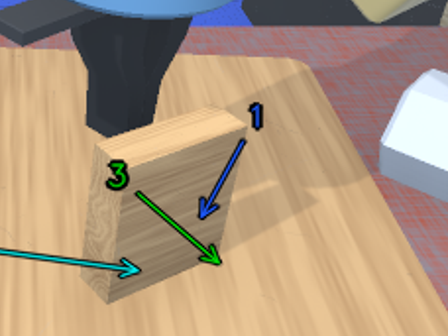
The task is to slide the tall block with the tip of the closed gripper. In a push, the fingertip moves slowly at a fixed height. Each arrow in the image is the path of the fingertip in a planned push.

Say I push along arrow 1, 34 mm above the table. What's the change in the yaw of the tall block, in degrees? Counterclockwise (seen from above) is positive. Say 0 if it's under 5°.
-21

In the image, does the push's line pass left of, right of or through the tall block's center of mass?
Right of it

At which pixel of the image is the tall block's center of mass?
(160, 203)

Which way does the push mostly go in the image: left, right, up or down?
down
